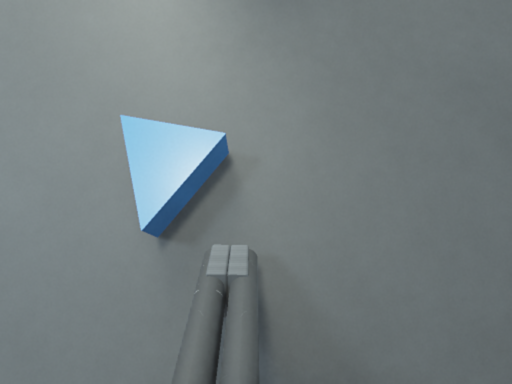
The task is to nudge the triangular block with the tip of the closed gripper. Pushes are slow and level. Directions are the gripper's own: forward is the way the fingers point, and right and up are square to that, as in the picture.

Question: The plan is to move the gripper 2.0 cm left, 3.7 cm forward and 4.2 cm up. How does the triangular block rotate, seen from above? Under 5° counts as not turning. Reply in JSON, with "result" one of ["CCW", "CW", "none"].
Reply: {"result": "CCW"}

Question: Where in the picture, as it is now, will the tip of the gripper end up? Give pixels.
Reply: [198, 162]

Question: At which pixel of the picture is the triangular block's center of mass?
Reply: [169, 166]

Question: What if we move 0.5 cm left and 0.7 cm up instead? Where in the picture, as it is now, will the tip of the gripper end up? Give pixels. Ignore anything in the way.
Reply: [221, 254]

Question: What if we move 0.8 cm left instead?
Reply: [214, 265]
